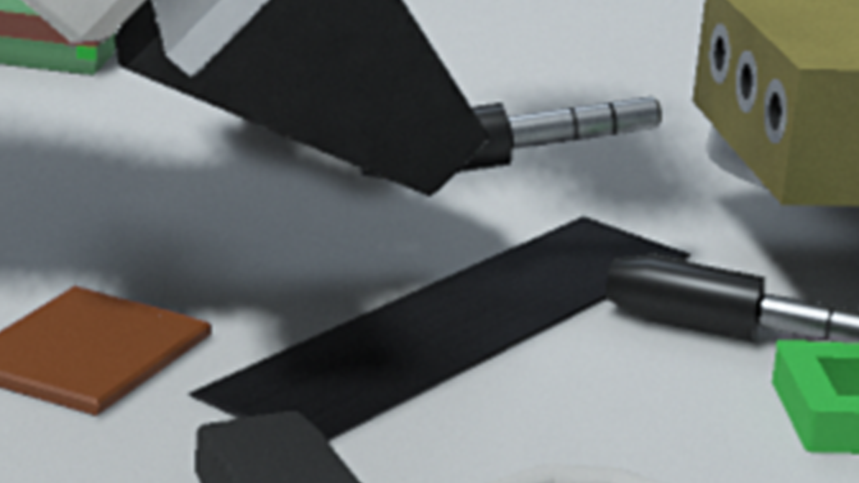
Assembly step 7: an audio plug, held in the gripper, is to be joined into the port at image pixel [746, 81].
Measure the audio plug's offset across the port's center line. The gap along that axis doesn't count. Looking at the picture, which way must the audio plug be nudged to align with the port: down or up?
Up

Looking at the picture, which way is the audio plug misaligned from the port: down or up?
Down

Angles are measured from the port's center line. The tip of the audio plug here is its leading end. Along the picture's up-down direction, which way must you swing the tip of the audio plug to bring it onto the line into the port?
Downward

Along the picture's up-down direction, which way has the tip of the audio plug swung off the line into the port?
Upward

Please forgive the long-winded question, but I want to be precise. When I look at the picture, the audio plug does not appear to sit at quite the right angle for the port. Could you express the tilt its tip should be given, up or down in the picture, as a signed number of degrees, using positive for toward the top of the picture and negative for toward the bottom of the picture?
-9°

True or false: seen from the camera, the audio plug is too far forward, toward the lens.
False

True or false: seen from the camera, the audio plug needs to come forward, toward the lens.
True
